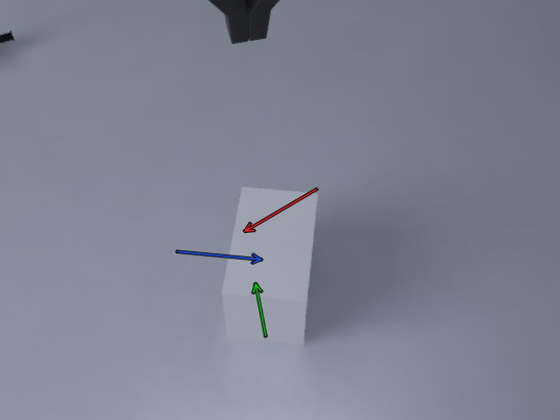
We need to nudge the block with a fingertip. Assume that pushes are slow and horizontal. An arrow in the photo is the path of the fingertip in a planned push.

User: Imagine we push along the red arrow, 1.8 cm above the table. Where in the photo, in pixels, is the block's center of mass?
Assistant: [272, 265]

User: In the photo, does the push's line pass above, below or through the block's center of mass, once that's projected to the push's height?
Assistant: Above it

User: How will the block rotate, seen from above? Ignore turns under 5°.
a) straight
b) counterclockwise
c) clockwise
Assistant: b
